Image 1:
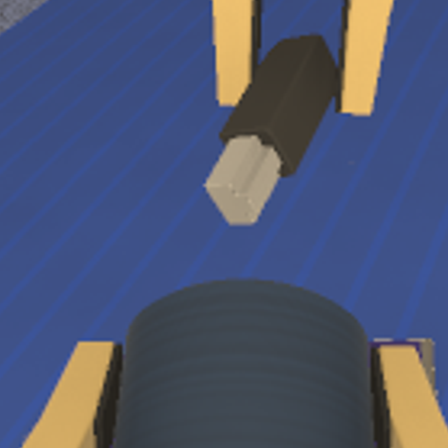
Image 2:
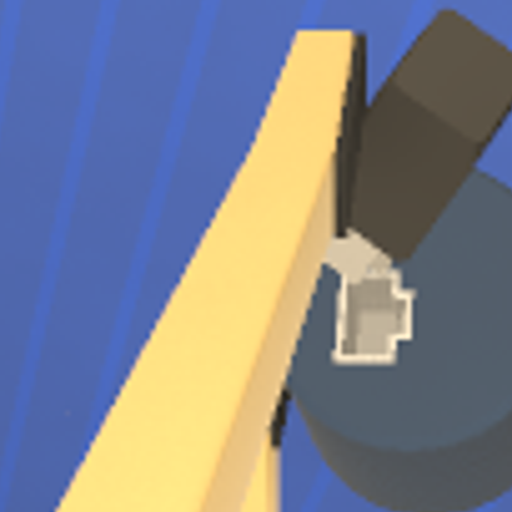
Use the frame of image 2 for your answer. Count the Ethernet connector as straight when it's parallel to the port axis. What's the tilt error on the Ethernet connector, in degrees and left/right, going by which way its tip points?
20° left

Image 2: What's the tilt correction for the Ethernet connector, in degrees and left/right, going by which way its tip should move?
20° right

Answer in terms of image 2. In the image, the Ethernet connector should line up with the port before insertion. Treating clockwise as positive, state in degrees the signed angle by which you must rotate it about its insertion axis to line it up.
-28°

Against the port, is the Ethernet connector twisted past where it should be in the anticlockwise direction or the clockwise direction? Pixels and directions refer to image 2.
clockwise

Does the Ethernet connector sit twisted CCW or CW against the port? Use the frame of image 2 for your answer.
It sits twisted 28° CW.

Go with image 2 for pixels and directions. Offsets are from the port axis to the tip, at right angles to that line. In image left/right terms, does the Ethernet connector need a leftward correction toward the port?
Yes

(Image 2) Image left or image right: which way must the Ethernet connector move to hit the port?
Image left

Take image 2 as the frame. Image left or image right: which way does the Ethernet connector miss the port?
Image right

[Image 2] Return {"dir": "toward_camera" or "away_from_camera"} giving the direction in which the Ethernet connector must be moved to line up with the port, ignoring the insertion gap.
{"dir": "away_from_camera"}

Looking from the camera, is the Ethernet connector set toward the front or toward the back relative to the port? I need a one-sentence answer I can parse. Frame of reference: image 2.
It is set toward the front.

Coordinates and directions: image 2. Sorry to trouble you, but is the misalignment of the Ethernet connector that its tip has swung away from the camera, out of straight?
Yes
